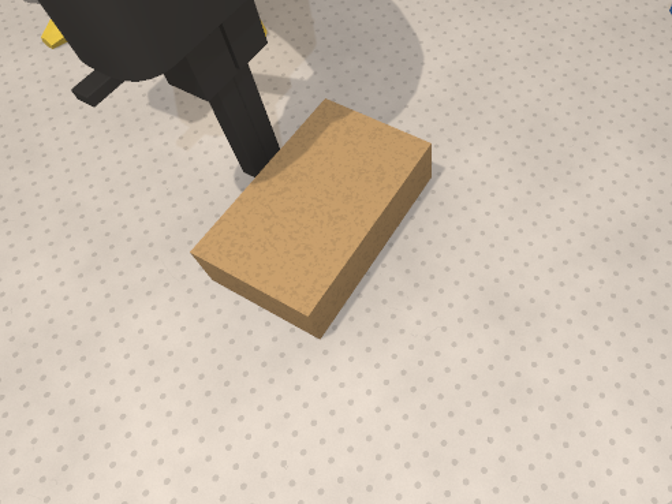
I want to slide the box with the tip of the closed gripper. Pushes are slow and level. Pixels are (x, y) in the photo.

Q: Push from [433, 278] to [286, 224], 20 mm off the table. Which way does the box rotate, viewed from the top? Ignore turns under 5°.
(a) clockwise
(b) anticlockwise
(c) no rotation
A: a
